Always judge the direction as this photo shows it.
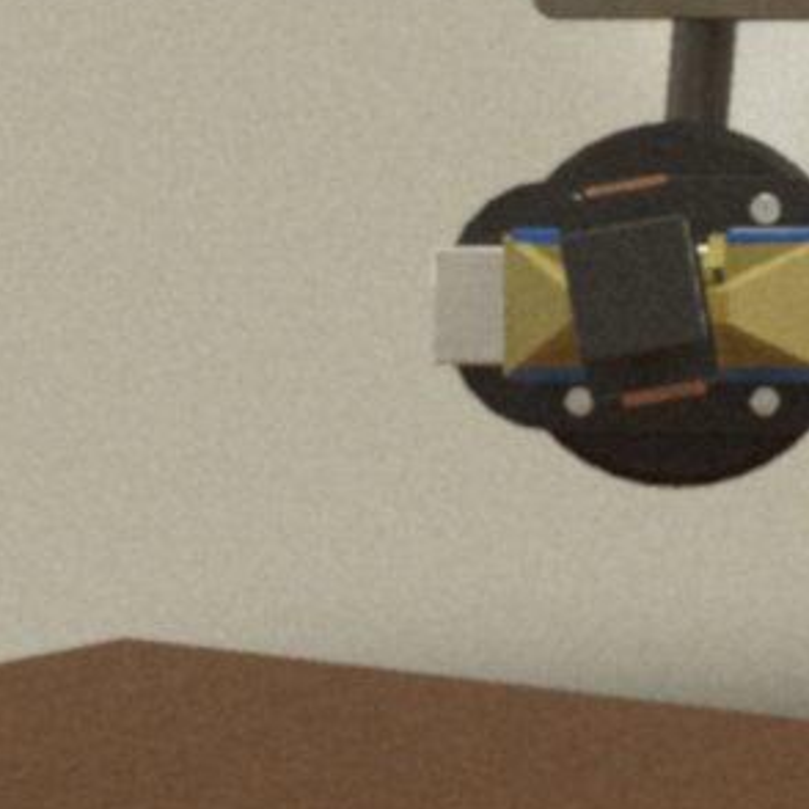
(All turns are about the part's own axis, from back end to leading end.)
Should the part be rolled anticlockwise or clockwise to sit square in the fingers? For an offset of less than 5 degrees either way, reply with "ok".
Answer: clockwise
